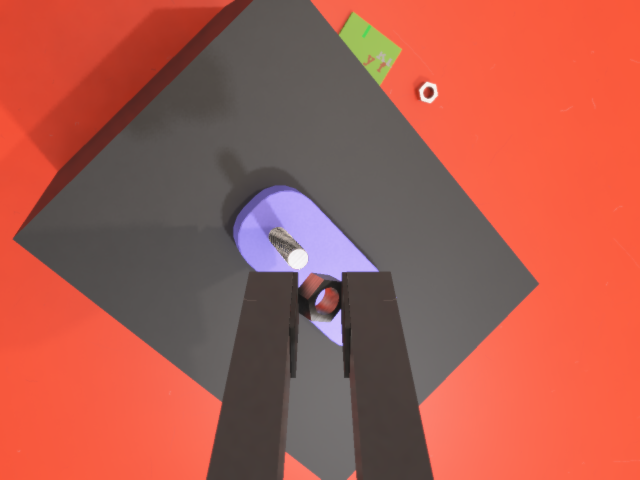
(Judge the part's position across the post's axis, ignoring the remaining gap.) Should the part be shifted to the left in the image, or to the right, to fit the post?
It should be shifted to the right.

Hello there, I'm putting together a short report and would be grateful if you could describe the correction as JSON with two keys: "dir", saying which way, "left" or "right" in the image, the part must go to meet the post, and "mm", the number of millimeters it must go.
{"dir": "right", "mm": 3.0}

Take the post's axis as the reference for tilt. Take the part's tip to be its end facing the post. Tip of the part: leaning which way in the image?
Left
